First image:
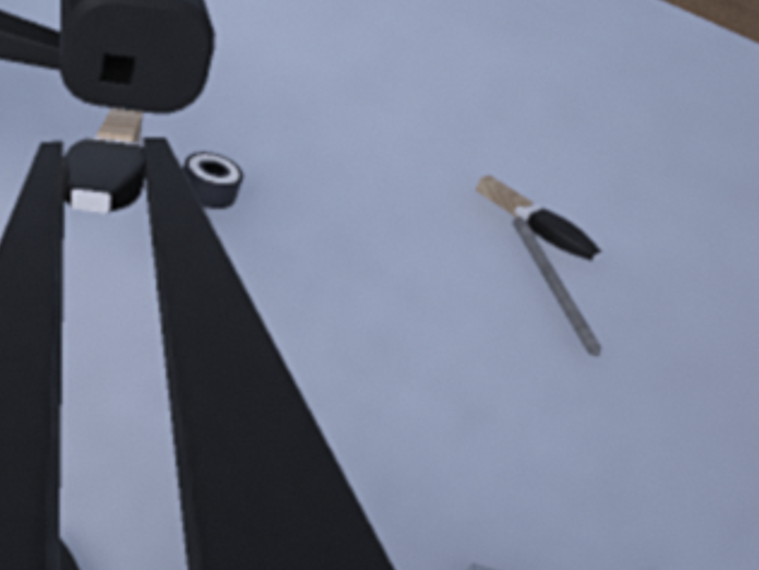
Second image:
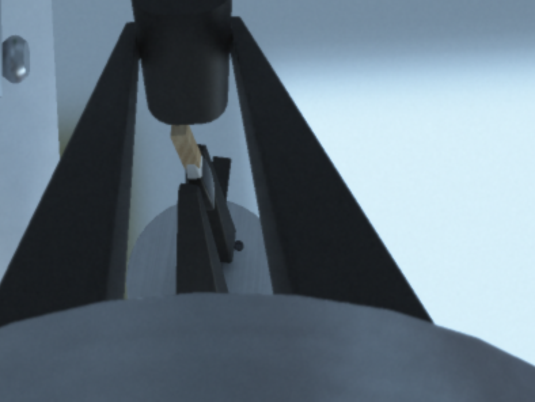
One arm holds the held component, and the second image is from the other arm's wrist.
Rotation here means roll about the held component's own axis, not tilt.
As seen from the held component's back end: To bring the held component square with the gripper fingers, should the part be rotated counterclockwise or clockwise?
counterclockwise
